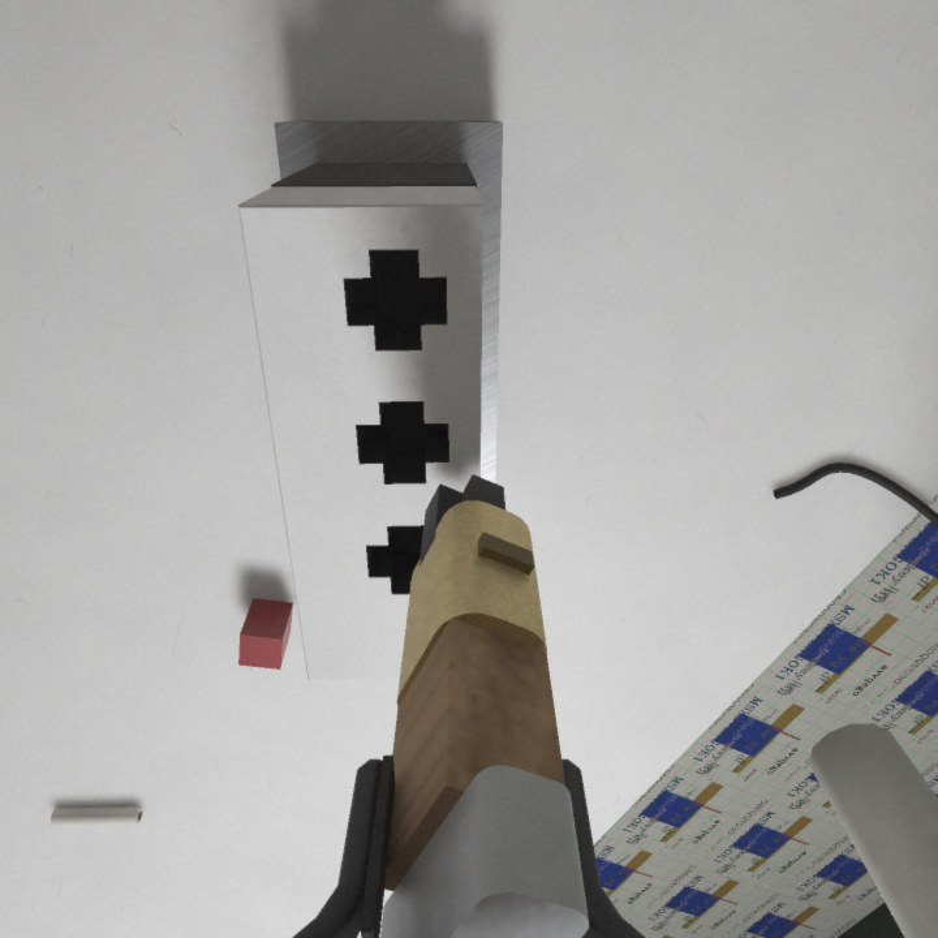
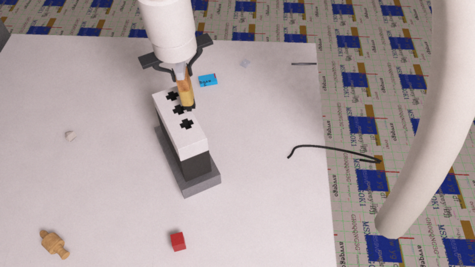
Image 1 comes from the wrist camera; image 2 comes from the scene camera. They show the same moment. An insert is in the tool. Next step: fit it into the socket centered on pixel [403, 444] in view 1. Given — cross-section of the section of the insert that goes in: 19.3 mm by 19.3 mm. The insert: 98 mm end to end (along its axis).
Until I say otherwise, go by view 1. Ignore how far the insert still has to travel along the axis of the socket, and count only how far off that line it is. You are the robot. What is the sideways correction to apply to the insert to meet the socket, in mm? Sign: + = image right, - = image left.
-15.8 mm
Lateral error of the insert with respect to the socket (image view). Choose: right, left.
Right
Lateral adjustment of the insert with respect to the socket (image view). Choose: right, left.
Left
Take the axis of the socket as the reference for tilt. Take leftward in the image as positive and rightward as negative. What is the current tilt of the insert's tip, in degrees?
-2°
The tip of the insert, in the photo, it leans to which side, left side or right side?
right
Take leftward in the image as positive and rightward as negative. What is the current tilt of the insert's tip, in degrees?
-2°
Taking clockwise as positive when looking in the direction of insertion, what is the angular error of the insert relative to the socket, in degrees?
25°
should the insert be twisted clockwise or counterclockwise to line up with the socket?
counterclockwise
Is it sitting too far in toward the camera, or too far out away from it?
Too far out away from it
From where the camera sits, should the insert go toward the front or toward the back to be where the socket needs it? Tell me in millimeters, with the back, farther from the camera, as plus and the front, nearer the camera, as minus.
-11.9 mm
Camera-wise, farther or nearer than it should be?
Farther
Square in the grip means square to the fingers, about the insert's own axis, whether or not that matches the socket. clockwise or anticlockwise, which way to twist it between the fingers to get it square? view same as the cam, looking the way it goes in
anticlockwise
